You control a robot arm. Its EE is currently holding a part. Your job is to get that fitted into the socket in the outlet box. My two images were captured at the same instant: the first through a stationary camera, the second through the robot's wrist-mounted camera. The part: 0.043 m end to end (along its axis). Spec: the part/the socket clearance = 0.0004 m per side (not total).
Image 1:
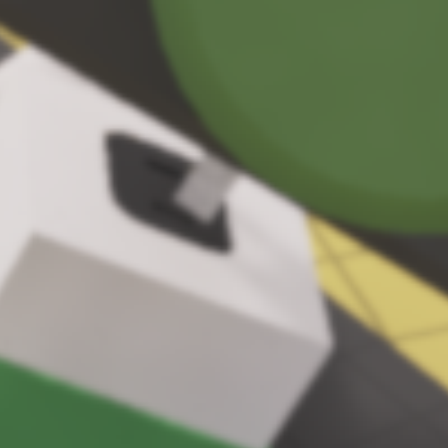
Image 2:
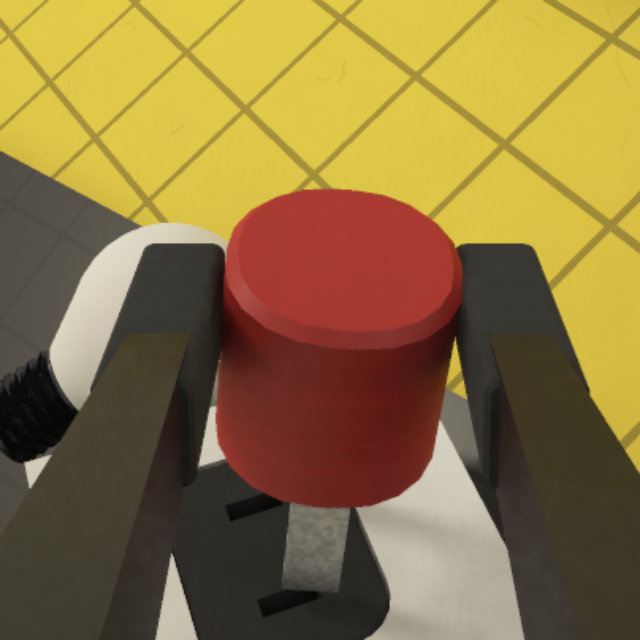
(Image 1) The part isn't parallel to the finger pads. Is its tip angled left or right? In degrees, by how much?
Unclear from this view: probably between 15 degrees left and 15 degrees right. A closer look or another angle would help.

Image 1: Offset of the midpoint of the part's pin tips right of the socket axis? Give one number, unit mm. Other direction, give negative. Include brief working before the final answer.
Tip at (196, 198), socket at (168, 190)
Gap along the axis ≈ 1.1 mm
Pushed straight in, it lands at (193, 203)
Its miss has a component of 28.2 px right
Scale that way ≈ 6.35 px/mm
Offset = 28.2 / 6.35 = 4.4 mm
Final answer: +4.4

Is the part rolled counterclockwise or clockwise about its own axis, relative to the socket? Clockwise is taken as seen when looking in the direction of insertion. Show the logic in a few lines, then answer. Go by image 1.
Across its tip, its midline runs from (180, 186) to (212, 210)
Matched to the socket, that would run from (180, 189) to (213, 207)
So it's rolled about 20° clockwise
Final answer: clockwise

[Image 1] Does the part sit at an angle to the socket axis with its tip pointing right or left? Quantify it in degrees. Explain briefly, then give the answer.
Tip at (196, 198)
10 mm back along its center line: (233, 150)
If it were straight, that would be at (226, 149)
The difference has a component of 6.0 px right
At about 6.41 px/mm, that's 6.0 / 6.41 = 0.9 mm
Its back end leans asin(0.9 / 10) = 5° that way, so its tip points left
Final answer: left, 5 degrees

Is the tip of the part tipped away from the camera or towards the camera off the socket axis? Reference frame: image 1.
towards
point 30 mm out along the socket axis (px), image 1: (259, 40)
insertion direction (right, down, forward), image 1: [-0.46, 0.77, 0.45]
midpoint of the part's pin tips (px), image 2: (310, 539)
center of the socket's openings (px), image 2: (272, 550)
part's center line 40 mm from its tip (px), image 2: (342, 279)
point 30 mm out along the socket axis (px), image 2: (263, 386)
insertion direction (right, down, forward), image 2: [0.01, 0.80, 0.60]
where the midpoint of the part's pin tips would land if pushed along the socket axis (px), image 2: (310, 544)
